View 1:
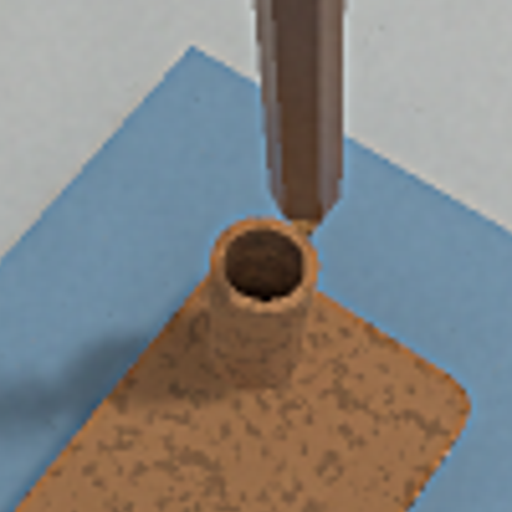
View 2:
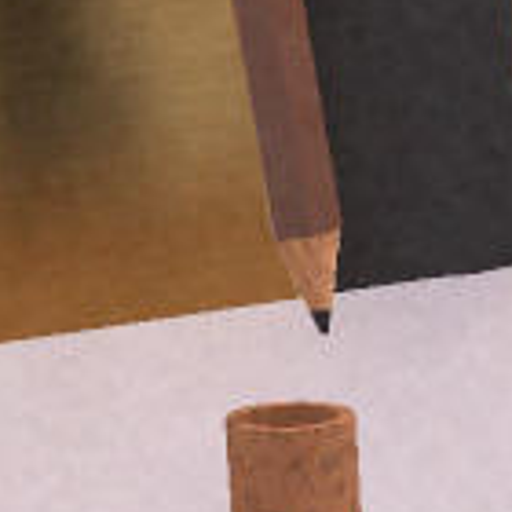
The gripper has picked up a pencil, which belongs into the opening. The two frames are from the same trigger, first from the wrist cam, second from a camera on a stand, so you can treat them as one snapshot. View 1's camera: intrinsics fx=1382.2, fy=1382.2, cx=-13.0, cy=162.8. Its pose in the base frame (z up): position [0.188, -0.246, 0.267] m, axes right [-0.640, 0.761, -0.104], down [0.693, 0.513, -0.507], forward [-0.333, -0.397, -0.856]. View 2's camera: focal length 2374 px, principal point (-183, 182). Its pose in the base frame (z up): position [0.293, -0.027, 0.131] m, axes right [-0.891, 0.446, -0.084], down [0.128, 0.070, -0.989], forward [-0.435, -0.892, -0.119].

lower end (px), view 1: (306, 235)
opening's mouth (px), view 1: (264, 264)
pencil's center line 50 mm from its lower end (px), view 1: (301, 69)
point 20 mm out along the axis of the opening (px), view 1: (272, 207)
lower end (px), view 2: (324, 333)
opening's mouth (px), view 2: (289, 415)
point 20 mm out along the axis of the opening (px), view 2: (281, 276)
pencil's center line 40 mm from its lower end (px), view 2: (274, 52)
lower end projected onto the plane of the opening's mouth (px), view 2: (329, 418)
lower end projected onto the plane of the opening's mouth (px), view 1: (299, 268)

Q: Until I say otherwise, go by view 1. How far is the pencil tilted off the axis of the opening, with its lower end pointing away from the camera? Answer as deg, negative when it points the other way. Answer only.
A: 3

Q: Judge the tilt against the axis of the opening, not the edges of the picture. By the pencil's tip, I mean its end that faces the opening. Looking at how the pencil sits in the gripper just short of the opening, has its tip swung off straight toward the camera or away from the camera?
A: Its tip has swung 3° away from the camera.

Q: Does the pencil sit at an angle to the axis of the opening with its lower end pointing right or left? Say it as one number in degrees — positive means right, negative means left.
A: 6

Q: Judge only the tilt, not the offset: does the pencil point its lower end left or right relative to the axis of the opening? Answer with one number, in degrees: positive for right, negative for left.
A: 6
